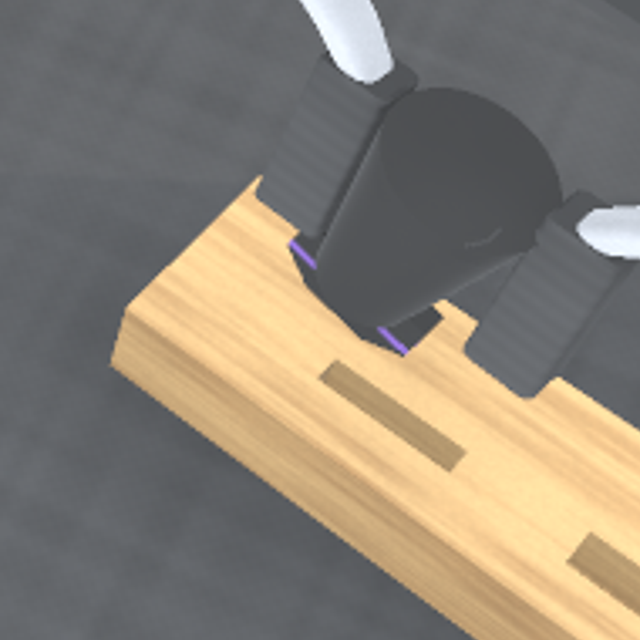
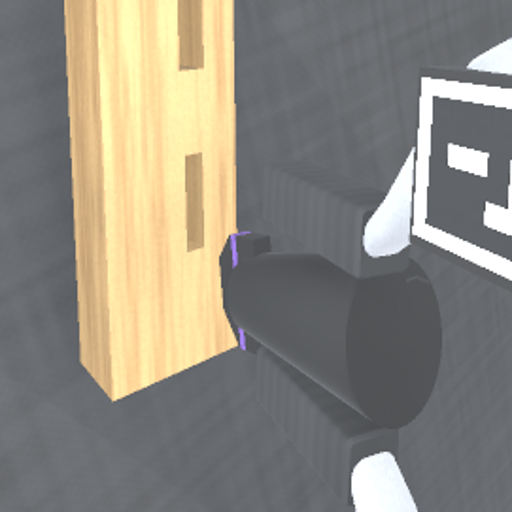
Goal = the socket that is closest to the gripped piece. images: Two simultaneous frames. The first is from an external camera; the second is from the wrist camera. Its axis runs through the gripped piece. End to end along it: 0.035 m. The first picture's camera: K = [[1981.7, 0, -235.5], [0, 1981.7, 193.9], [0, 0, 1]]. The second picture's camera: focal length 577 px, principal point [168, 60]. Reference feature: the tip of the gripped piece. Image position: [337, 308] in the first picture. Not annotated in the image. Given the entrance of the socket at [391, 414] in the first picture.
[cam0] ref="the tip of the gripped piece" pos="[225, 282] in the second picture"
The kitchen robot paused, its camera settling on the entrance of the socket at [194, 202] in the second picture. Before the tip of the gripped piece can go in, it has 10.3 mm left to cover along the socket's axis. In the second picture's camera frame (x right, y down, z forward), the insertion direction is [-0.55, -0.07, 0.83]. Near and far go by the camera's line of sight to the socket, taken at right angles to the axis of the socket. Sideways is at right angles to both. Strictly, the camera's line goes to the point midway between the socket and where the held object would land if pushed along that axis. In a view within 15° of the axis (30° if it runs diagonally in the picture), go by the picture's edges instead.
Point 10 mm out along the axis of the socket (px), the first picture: [413, 372]
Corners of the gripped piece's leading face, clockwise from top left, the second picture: [218, 257], [226, 255], [231, 306], [223, 309]
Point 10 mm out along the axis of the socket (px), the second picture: [227, 218]
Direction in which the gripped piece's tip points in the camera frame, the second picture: [-0.53, 0.12, 0.84]
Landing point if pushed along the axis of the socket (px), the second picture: [191, 261]
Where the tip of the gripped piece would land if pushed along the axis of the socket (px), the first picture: [317, 353]
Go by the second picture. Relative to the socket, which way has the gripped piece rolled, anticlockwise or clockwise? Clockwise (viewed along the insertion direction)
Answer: Clockwise
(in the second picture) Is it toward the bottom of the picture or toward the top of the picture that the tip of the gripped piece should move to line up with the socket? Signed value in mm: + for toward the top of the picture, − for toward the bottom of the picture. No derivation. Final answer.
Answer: 9.9
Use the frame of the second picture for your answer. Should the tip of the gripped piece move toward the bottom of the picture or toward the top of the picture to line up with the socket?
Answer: Up
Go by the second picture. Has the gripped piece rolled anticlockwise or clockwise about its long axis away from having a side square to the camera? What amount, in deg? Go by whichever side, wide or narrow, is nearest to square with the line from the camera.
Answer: Anticlockwise, 26°
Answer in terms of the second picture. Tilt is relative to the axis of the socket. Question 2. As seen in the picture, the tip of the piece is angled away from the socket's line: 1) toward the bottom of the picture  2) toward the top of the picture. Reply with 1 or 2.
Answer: 1
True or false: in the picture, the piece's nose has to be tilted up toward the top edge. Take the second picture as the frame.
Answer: True
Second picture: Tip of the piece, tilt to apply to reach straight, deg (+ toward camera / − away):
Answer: 6°
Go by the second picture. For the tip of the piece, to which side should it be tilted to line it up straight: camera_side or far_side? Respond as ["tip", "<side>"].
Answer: ["tip", "camera_side"]
